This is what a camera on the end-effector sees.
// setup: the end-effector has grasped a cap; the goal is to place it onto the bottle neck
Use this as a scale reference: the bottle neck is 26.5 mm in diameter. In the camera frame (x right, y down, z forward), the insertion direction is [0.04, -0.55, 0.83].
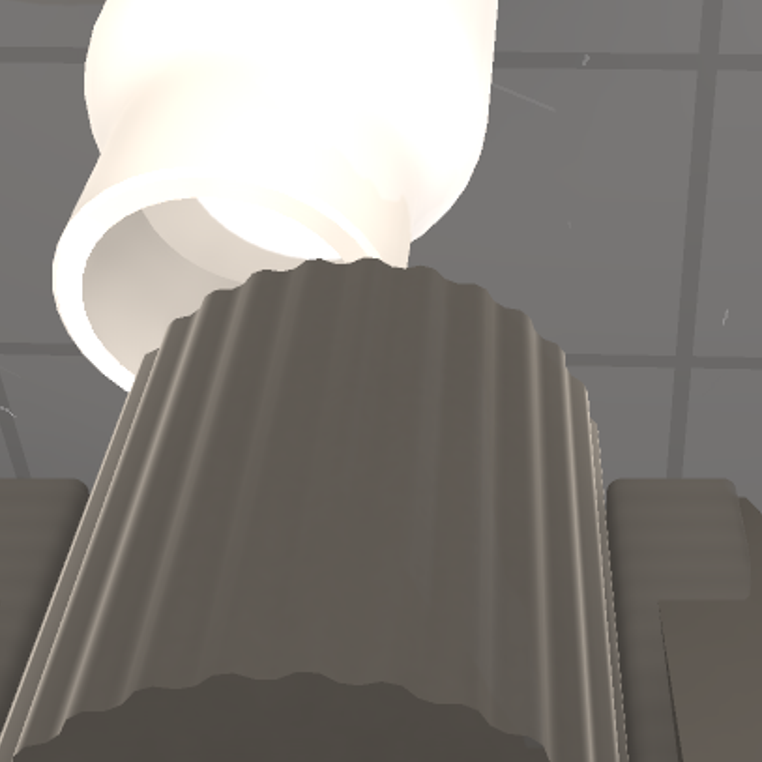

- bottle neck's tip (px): [224, 309]
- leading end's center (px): [361, 455]
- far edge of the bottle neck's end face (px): [203, 421]
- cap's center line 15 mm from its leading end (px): [338, 631]
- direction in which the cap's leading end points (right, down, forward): [0.00, -0.45, 0.89]
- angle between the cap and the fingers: 1°
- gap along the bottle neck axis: 1.25 cm
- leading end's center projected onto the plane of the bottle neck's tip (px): [382, 327]

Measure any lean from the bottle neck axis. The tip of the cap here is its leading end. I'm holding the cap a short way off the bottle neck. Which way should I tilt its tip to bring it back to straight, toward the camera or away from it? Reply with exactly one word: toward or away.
toward

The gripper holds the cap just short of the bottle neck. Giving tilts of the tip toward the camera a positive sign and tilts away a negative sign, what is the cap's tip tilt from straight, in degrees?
-7°

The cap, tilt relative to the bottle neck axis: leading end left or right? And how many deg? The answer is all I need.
1° left
